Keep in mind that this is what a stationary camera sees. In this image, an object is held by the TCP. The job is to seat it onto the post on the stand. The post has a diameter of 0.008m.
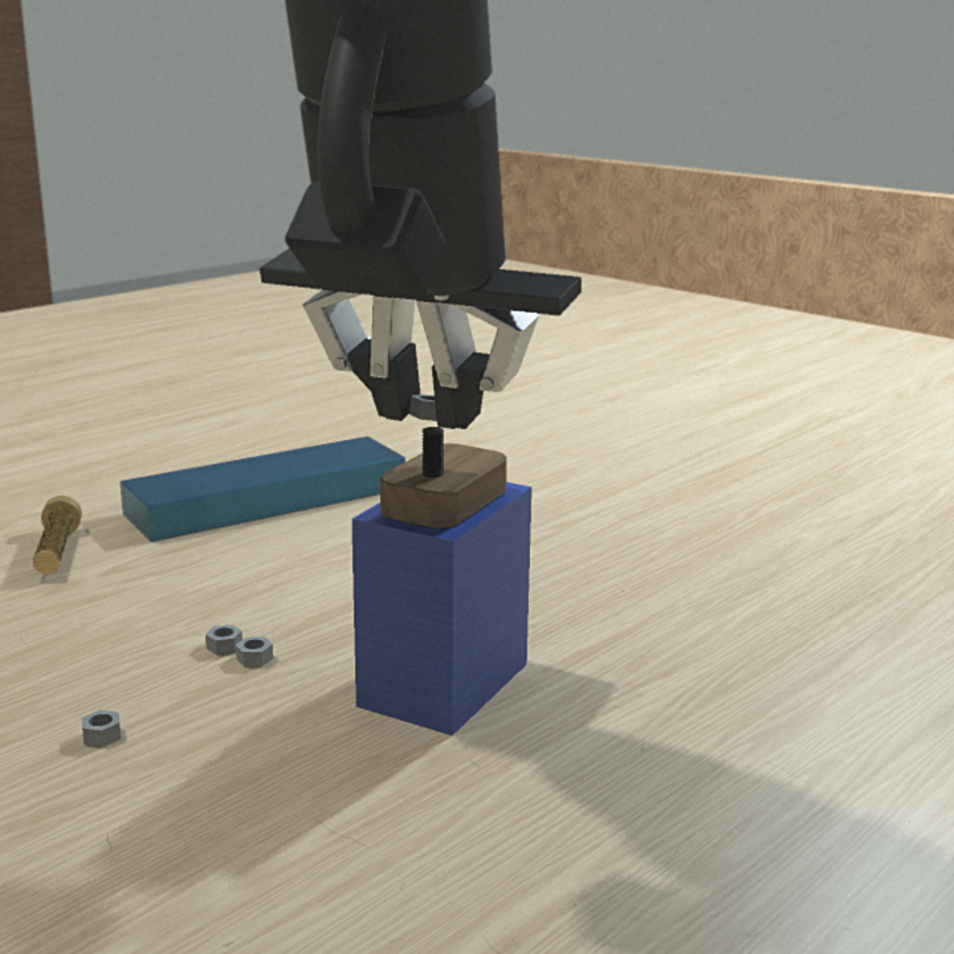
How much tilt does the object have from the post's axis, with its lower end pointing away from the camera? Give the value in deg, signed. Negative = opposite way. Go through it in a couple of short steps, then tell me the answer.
If it were straight, the object would be seen about 73° from end-on
It's seen about 79° from end-on
Its tail end leans 79 - 73 = 6° away from the camera, so its lower end points toward the camera
Answer: -6

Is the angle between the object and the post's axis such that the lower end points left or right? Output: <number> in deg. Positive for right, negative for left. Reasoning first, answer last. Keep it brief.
Lower end at (430, 417)
10 mm back along its center line: (433, 389)
If it were straight, that would be at (430, 389)
The difference has a component of 3.2 px right
At about 2.86 px/mm, that's 3.2 / 2.86 = 1.1 mm
Its tail end leans asin(1.1 / 10) = 6° that way, so its lower end points left
Answer: -6
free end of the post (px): (432, 429)
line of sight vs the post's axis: 72°
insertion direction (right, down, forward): [-0.01, 0.94, 0.34]
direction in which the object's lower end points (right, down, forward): [-0.12, 0.96, 0.24]
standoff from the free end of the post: 4.3 mm
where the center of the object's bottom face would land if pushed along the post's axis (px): (430, 429)
